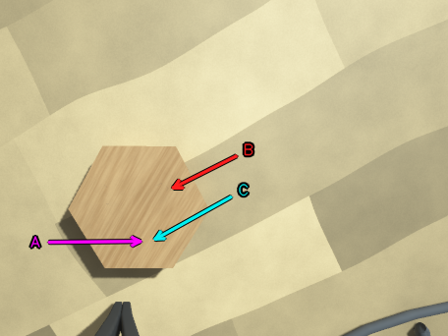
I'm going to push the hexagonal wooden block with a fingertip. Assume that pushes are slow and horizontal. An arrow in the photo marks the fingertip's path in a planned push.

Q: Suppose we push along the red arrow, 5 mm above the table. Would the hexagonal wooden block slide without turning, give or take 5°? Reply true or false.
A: true
